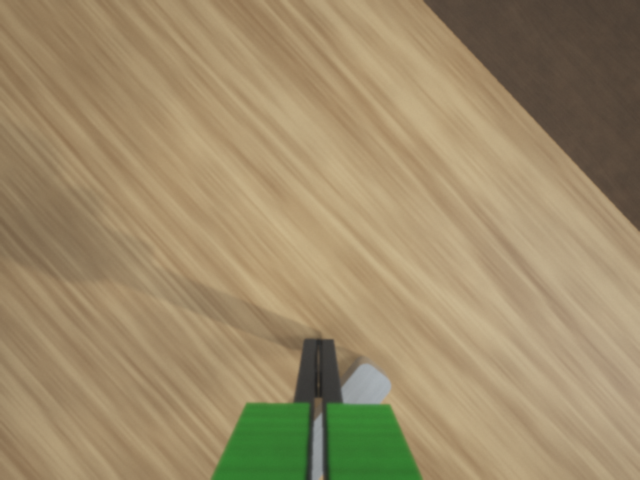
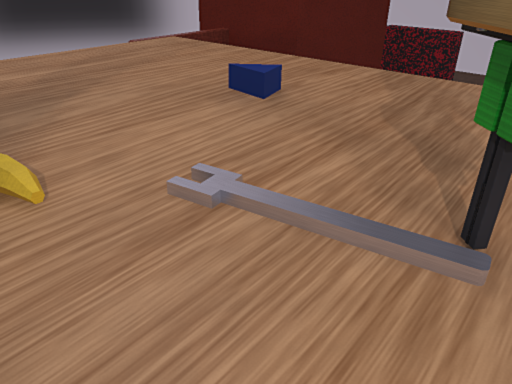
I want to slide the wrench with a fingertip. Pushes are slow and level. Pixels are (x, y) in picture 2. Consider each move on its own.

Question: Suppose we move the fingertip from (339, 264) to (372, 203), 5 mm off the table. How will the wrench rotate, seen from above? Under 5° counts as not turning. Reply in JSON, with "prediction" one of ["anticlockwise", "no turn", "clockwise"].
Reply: {"prediction": "anticlockwise"}

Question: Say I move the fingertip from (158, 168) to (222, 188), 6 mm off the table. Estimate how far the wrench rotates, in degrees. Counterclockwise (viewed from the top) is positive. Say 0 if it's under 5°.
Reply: 0

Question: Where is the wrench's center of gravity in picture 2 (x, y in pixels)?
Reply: (296, 212)
